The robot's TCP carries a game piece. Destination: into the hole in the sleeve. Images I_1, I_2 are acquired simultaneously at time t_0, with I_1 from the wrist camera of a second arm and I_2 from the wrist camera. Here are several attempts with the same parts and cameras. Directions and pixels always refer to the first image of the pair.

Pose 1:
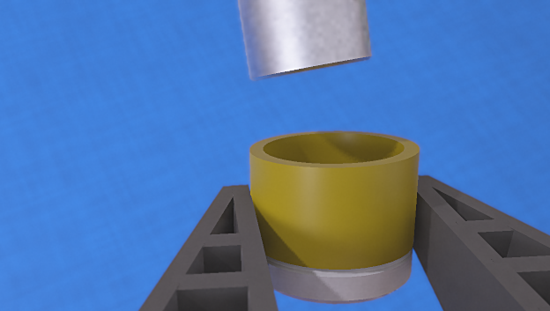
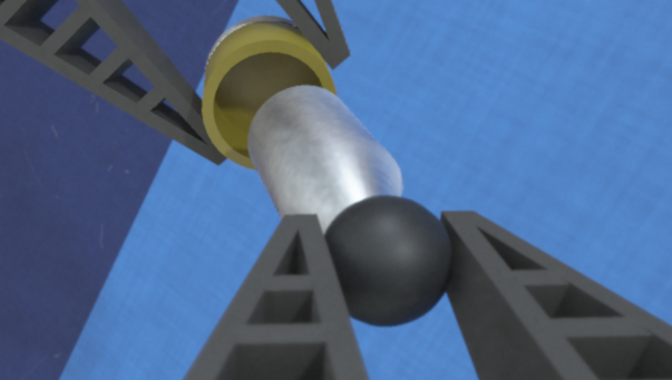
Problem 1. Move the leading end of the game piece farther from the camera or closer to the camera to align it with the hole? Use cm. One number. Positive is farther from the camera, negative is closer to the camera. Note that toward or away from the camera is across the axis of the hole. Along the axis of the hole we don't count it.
-0.38
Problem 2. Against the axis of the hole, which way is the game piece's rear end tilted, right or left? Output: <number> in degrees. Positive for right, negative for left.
-8
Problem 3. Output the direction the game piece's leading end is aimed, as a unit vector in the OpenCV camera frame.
[0.18, 0.97, 0.19]

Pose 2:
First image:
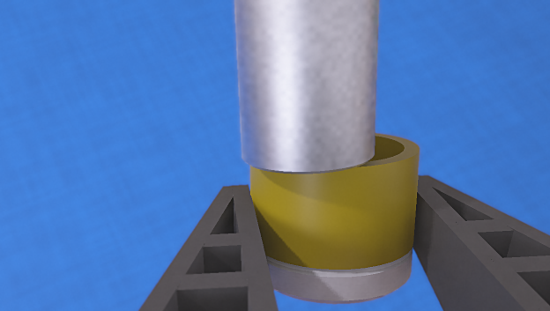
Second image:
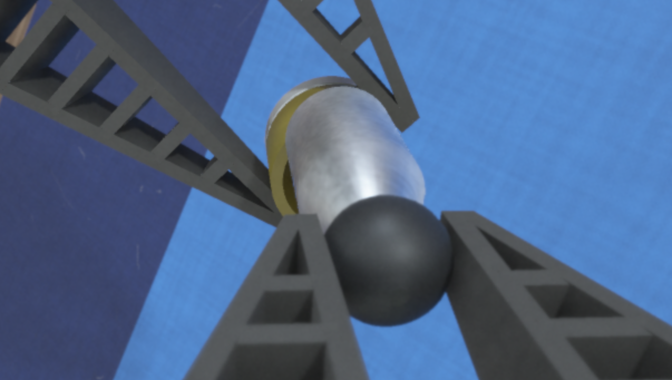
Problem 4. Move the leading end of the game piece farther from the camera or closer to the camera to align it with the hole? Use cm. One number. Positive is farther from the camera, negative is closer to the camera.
0.86
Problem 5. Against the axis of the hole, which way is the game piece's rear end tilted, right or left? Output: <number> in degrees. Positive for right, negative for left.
-1
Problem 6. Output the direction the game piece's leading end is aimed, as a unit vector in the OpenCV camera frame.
[0.07, 0.94, 0.34]

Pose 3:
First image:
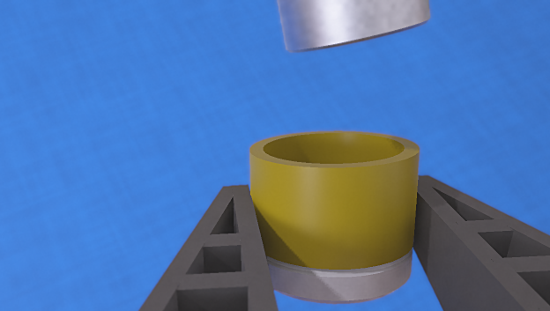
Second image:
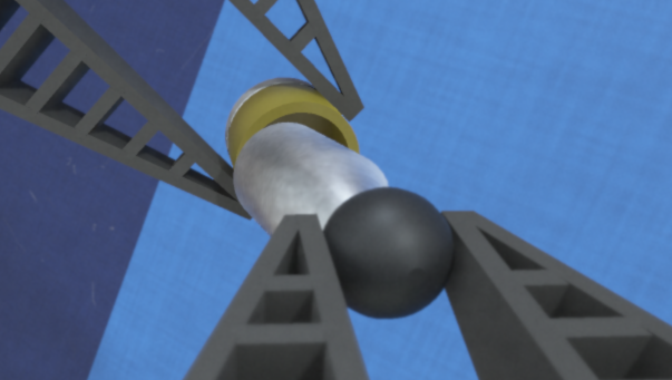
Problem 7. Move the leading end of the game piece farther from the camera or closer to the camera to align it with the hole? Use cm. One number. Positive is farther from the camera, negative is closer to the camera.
0.78
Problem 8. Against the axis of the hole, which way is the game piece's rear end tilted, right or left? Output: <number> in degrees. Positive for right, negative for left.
-10
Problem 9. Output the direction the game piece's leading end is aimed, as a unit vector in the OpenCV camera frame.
[0.23, 0.93, 0.30]
